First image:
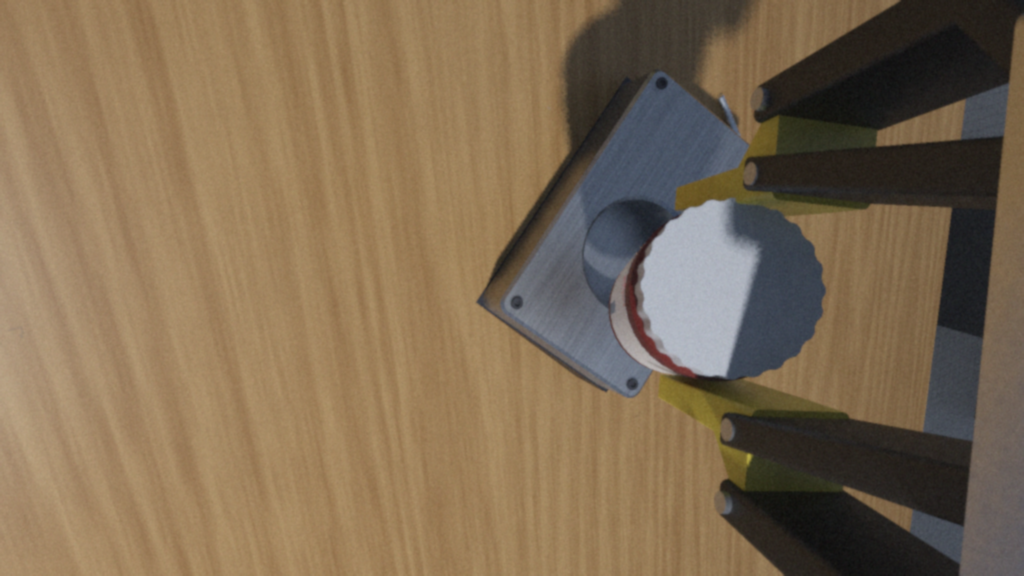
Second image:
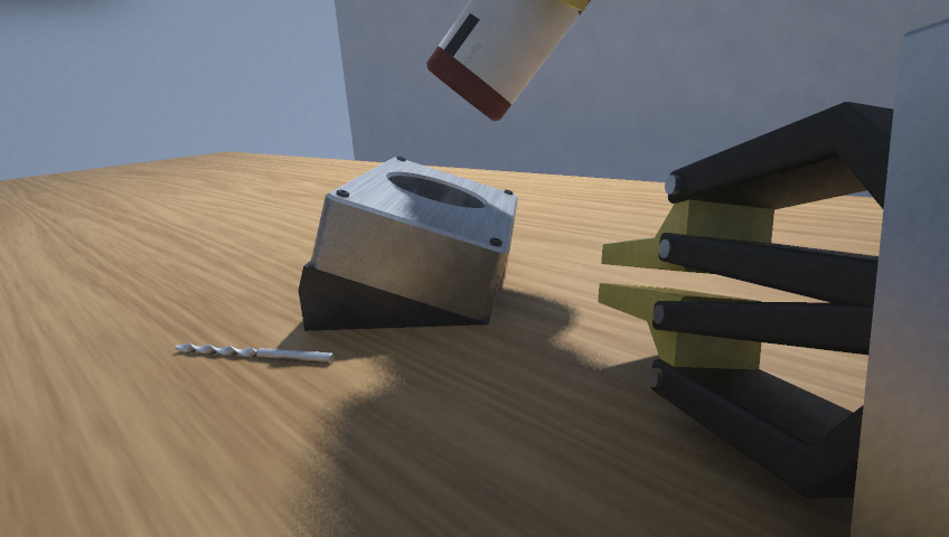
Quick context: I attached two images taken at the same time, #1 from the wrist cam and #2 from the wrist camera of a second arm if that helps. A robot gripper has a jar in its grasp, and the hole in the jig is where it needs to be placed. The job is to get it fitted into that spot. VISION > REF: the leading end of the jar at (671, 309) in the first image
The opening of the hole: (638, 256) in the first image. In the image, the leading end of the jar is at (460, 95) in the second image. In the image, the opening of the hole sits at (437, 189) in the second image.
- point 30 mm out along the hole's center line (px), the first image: (677, 257)
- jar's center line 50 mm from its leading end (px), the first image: (701, 298)
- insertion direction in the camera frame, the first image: [-0.28, -0.05, 0.96]
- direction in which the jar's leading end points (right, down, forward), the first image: [0.06, 0.09, 0.99]
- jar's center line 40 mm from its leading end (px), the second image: (516, 19)
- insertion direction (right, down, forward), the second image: [-0.28, 0.91, 0.31]
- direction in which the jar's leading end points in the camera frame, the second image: [-0.61, 0.76, 0.22]
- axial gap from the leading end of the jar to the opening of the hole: 39.9 mm
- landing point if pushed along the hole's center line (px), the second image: (437, 180)
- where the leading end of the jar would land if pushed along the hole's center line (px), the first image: (619, 301)
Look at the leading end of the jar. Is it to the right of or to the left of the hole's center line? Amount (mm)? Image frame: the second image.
left, 1.4 mm
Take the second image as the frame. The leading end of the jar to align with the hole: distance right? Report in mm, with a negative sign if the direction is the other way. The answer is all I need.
1.4
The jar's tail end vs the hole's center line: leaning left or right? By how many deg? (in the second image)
right, 21°
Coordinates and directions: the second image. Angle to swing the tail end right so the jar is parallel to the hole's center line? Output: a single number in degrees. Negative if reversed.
-21
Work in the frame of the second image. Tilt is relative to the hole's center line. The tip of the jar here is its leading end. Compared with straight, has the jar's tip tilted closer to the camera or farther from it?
Closer to the camera.
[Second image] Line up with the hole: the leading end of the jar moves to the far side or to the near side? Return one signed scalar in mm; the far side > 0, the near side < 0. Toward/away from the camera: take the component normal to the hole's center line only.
-18.6
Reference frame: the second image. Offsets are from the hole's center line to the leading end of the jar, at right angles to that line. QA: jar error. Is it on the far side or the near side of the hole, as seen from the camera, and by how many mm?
Far side, 18.6 mm
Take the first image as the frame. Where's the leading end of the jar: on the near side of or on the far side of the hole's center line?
near side
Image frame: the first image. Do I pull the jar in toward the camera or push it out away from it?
Push it out away from the camera, 6.1 mm.
